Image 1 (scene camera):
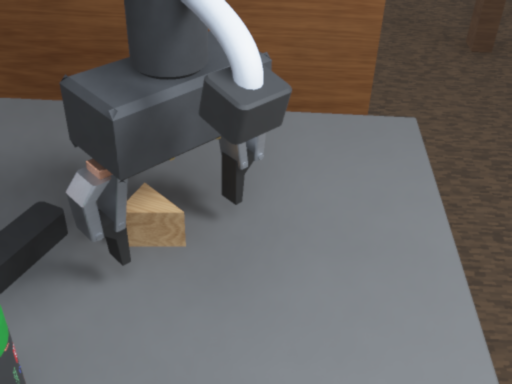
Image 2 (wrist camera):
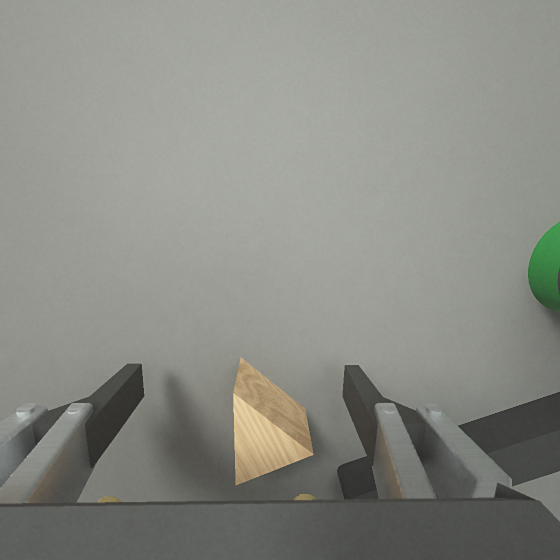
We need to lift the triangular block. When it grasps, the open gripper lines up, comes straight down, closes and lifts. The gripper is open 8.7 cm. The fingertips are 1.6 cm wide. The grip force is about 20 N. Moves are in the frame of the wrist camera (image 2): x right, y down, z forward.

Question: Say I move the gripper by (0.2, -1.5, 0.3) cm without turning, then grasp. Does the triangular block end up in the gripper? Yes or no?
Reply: No

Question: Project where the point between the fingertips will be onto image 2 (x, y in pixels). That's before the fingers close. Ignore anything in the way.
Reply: (248, 345)

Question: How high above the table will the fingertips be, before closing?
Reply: 1.4 cm
